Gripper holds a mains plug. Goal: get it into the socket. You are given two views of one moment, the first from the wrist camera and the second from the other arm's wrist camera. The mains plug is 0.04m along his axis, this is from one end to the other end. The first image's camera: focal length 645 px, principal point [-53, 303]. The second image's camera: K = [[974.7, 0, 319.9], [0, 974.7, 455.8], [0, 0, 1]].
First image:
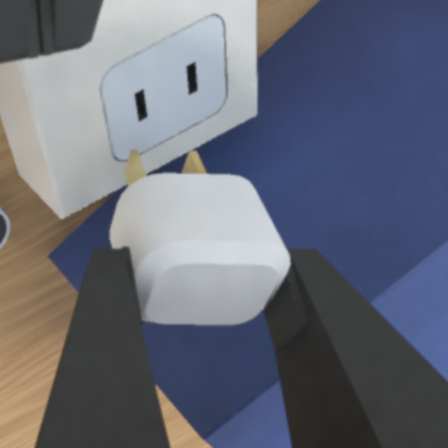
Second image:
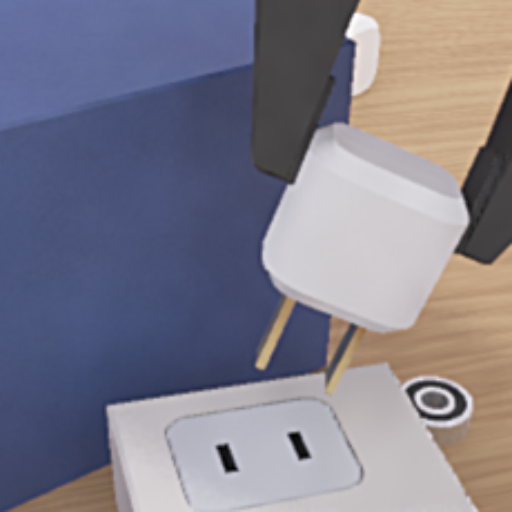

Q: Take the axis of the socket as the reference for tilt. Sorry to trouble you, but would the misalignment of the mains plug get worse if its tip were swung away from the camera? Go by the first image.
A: Yes
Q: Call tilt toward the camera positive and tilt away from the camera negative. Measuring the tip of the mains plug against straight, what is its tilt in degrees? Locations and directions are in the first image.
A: -12°
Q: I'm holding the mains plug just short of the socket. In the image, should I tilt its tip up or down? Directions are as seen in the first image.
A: Down
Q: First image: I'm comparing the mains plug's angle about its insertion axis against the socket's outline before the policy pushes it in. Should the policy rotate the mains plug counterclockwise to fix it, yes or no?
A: Yes.
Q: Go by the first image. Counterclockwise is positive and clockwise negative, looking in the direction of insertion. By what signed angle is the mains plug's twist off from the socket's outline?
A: -20°
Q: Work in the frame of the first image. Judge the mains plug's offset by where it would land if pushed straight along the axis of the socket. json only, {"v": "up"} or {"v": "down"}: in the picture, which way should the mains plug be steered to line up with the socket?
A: {"v": "up"}
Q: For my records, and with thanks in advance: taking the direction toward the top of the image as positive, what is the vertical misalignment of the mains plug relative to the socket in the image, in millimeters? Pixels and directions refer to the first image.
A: -12 mm
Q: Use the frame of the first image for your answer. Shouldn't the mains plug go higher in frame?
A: Yes
